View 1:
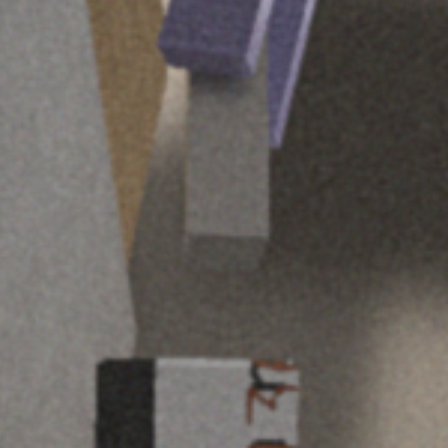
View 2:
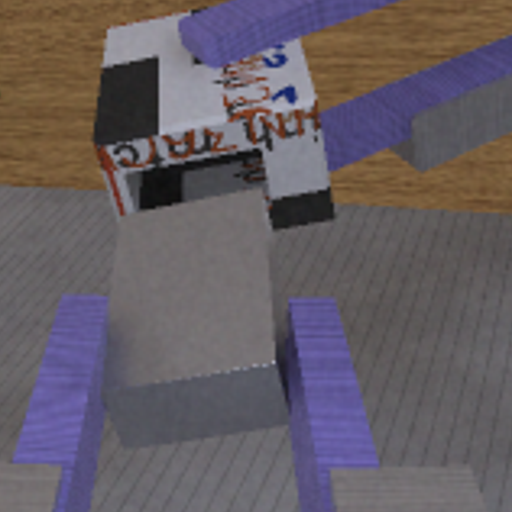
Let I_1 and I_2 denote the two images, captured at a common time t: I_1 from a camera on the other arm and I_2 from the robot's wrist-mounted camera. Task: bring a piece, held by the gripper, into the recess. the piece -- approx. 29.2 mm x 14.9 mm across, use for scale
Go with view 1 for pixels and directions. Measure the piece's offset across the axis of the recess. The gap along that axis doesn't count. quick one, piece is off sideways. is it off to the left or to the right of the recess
to the right

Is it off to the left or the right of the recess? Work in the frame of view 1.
right

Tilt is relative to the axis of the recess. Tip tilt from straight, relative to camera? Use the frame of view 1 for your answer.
2° toward the camera.
